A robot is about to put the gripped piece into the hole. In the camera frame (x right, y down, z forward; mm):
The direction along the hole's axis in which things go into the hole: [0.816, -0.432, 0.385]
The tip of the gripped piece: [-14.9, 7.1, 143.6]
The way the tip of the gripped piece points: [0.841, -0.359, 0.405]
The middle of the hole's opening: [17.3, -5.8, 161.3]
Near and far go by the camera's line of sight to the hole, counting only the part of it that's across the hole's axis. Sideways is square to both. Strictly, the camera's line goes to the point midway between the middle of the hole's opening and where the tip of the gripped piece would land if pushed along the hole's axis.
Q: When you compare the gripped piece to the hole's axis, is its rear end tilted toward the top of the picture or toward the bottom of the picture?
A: up
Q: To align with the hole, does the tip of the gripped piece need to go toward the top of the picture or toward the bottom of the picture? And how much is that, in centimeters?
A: down, 0.4 cm
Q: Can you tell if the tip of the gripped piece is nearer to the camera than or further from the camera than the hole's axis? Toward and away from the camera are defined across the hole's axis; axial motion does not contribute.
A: nearer
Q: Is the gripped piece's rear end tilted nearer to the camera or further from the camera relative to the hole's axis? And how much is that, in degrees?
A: nearer, 1 degree
